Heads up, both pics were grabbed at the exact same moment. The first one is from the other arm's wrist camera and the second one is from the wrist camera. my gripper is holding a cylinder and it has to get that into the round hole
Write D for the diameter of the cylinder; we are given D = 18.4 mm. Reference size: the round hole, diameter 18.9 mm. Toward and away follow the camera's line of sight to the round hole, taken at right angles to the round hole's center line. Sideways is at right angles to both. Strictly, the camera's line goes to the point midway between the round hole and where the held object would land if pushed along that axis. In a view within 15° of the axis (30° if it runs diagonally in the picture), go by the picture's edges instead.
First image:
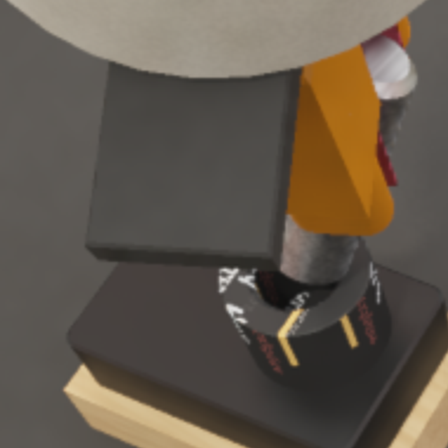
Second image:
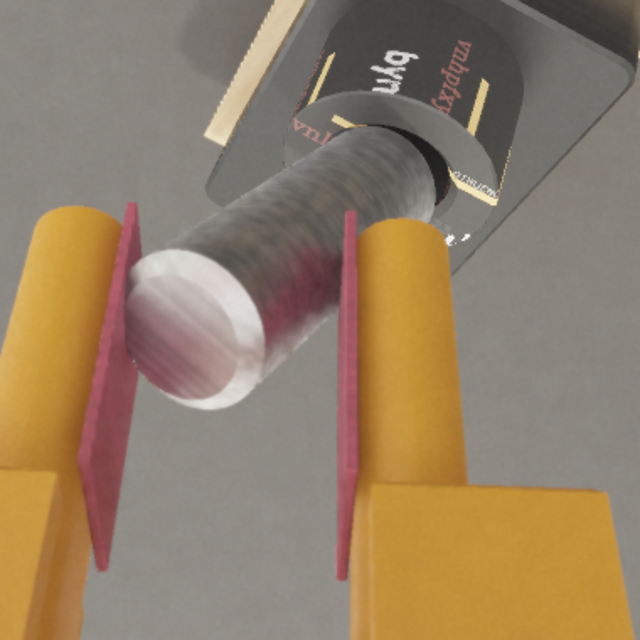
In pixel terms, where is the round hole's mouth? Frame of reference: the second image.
[387, 176]
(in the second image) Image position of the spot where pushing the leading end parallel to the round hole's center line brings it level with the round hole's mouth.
[388, 160]
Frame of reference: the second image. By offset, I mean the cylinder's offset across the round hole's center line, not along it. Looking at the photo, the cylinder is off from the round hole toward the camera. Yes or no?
Yes
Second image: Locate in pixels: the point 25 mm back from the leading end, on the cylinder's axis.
[305, 241]
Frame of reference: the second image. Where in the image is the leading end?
[380, 183]
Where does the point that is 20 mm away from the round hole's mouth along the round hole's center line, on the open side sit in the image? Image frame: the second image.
[352, 277]
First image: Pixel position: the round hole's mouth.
[295, 271]
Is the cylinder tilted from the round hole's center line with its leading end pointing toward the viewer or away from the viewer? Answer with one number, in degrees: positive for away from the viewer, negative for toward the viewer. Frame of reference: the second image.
23
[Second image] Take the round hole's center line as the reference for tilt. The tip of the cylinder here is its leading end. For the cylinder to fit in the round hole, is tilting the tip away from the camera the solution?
No
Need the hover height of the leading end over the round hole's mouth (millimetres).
4.9
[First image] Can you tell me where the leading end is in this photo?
[305, 258]
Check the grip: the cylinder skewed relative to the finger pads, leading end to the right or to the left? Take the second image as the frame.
Right
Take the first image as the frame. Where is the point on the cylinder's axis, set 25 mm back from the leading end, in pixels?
[333, 173]
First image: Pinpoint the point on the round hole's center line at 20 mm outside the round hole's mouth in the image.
[270, 213]
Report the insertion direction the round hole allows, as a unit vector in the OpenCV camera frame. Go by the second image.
[0.29, -0.68, 0.67]
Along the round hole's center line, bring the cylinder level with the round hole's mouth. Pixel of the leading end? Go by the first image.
[311, 271]
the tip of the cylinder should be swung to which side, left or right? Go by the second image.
left
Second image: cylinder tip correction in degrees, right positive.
-15
